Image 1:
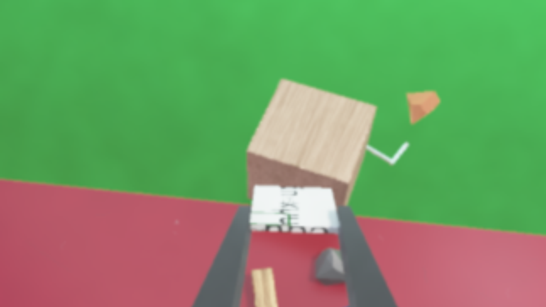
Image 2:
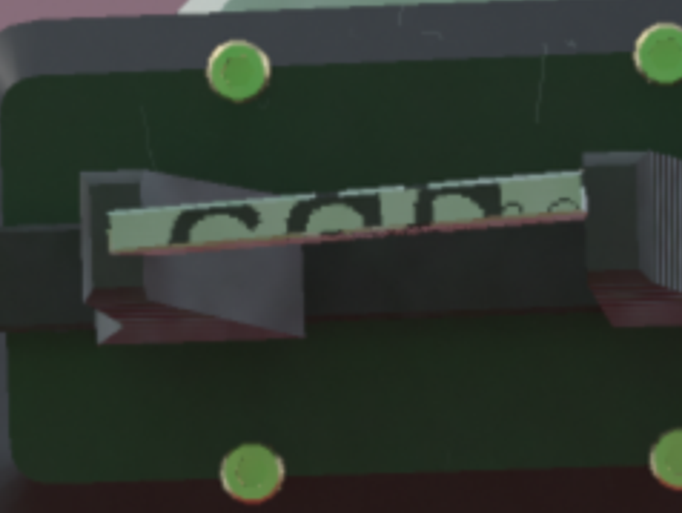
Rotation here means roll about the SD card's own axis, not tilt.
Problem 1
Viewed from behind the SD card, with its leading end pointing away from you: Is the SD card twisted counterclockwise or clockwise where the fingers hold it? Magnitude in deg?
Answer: 3° clockwise
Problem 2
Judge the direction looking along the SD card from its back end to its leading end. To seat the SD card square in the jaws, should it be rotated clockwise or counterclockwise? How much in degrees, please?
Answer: 3° counterclockwise
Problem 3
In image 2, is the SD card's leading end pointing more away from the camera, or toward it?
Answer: toward
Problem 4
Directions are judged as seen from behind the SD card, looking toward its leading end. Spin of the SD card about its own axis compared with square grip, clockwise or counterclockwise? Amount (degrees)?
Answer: 3° clockwise
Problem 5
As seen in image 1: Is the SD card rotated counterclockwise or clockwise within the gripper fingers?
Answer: clockwise
